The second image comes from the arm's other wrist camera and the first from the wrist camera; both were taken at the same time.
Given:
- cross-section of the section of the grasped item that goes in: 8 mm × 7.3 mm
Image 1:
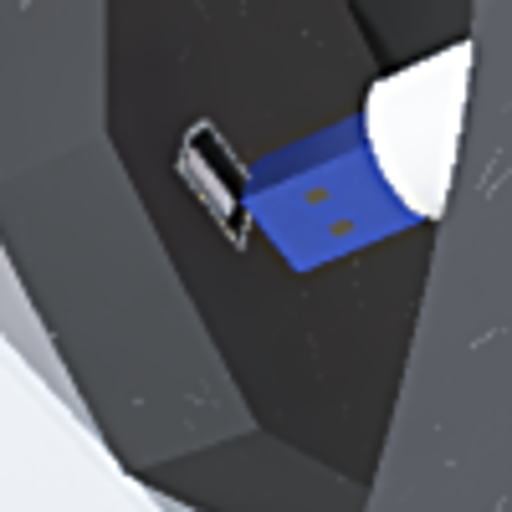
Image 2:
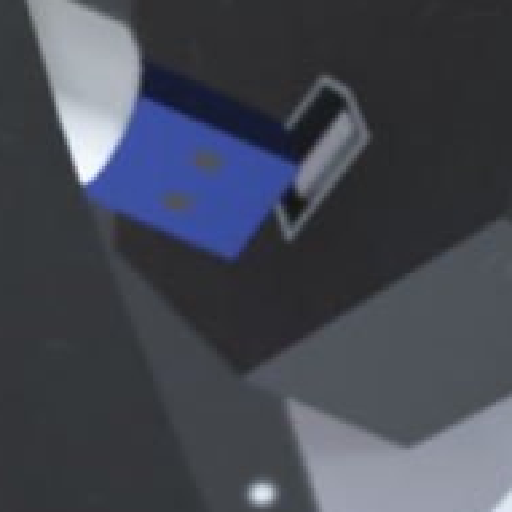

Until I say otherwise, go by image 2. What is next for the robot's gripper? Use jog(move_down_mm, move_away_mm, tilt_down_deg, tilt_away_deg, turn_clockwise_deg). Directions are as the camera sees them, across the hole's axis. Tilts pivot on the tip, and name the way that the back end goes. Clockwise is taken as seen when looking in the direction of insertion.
jog(-3.3, 7.1, 0, 0, 0)
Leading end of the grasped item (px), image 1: (273, 210)
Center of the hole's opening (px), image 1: (218, 178)
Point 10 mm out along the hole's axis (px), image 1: (318, 134)
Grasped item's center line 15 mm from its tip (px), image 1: (437, 137)
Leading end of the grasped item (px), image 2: (258, 179)
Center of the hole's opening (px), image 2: (312, 149)
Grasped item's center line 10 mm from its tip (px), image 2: (124, 120)
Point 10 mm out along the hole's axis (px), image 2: (189, 92)
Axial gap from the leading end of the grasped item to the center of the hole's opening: 6.6 mm
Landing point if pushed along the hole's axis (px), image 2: (344, 218)
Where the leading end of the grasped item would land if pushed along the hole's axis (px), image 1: (205, 238)
